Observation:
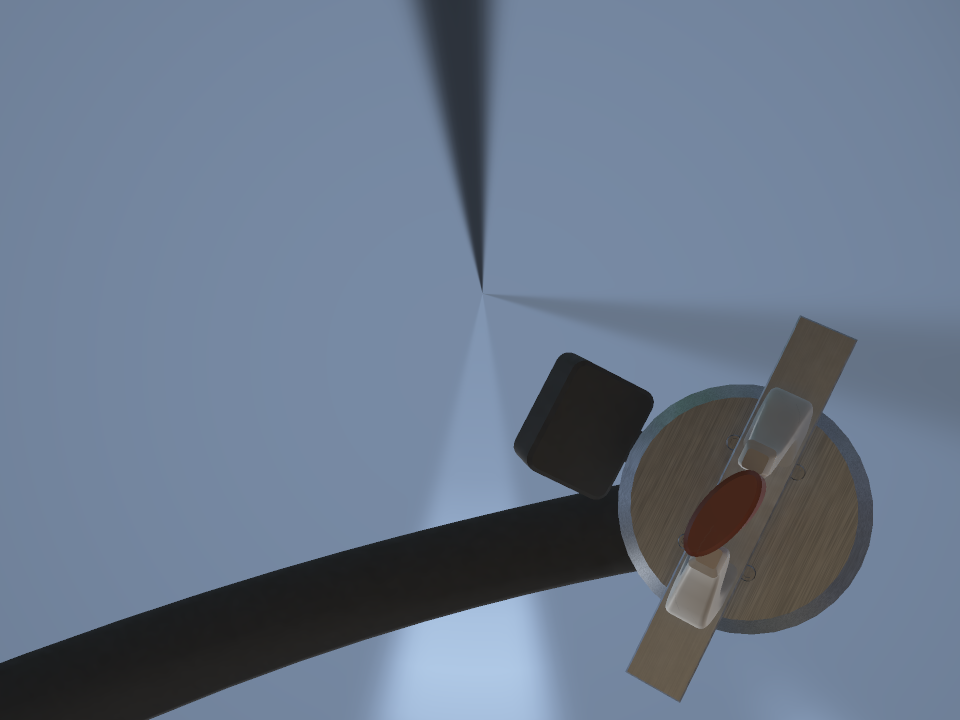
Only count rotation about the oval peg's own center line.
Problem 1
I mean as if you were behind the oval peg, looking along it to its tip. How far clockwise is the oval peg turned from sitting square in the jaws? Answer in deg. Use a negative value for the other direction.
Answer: -14
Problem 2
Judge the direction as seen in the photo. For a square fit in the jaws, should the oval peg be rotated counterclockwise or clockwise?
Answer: Counterclockwise
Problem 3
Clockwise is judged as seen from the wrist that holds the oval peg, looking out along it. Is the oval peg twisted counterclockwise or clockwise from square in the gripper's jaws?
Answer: Counterclockwise
